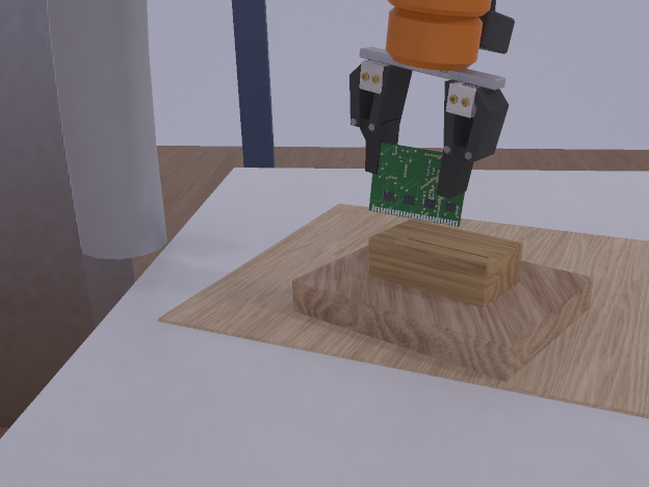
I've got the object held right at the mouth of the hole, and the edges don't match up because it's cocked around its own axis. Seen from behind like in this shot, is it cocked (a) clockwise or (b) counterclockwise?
b

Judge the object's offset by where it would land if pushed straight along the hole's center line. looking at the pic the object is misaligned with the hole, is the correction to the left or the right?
to the right

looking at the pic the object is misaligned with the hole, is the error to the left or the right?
to the left

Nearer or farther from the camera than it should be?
farther

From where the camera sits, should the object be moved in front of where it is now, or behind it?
in front

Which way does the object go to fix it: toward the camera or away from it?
Toward the camera, 15.1 mm.

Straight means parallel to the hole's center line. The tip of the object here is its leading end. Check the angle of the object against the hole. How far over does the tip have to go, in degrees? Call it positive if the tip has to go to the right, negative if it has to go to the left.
+6°

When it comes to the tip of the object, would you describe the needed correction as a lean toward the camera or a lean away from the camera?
Toward

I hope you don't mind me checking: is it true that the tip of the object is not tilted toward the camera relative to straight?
Yes

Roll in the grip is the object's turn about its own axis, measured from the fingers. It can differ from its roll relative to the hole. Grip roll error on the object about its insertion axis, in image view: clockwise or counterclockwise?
counterclockwise

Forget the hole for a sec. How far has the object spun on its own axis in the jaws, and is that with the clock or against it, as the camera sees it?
23 degrees against the clock
